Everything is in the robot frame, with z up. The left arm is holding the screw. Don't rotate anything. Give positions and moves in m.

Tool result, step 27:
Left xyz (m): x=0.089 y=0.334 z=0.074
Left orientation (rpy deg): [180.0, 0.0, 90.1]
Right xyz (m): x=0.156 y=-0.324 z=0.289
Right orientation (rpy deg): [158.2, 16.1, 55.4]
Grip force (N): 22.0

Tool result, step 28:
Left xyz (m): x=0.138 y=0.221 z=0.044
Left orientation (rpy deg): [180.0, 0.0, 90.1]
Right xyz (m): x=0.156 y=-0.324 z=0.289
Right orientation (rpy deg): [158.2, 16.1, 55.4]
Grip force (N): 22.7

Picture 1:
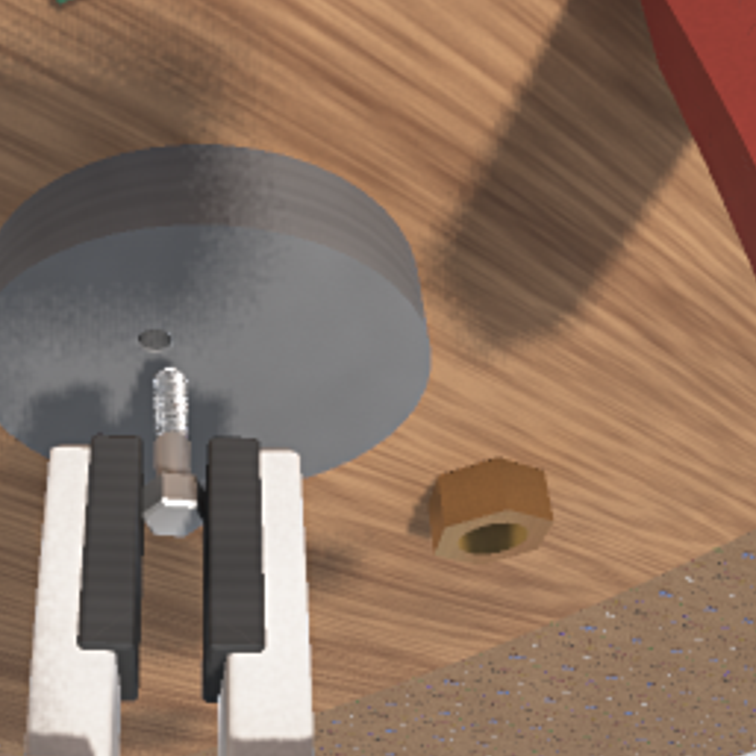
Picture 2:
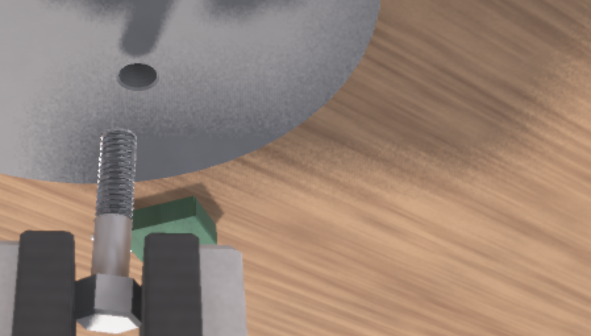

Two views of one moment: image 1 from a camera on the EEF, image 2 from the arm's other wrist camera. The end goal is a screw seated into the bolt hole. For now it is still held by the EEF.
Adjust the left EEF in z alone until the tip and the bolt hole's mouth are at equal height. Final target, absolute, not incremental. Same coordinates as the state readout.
x=0.138 y=0.221 z=0.035
